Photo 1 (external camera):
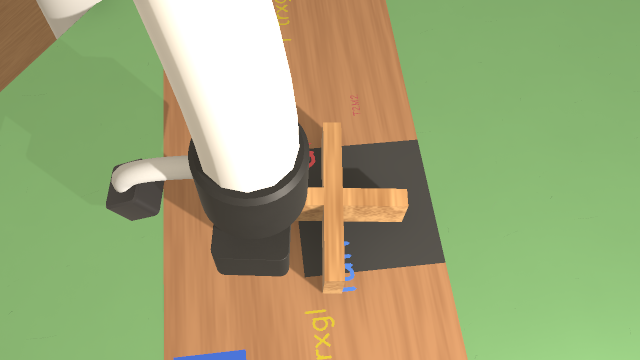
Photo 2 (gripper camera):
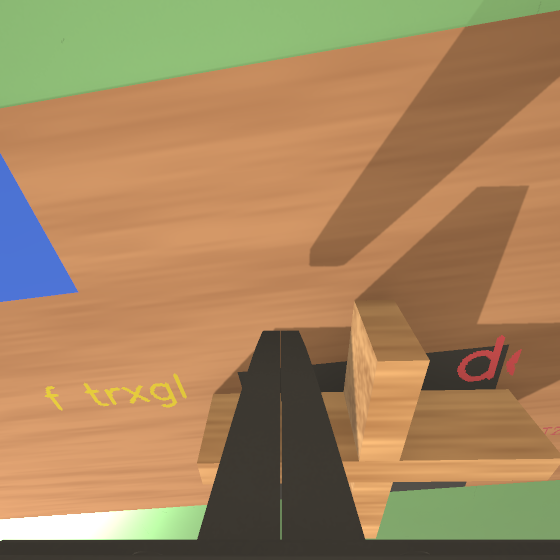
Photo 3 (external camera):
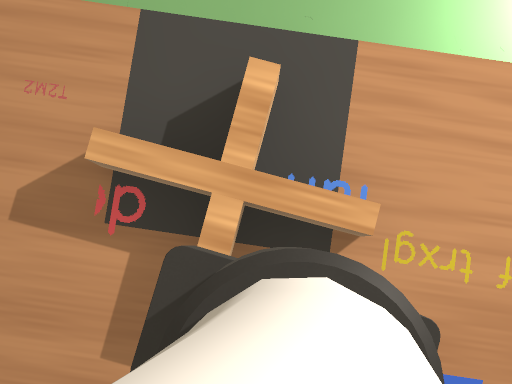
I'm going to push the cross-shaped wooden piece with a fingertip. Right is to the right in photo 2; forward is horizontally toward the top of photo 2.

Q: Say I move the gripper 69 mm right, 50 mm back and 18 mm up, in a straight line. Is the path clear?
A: No.

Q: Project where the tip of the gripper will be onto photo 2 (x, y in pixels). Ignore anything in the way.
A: [464, 470]
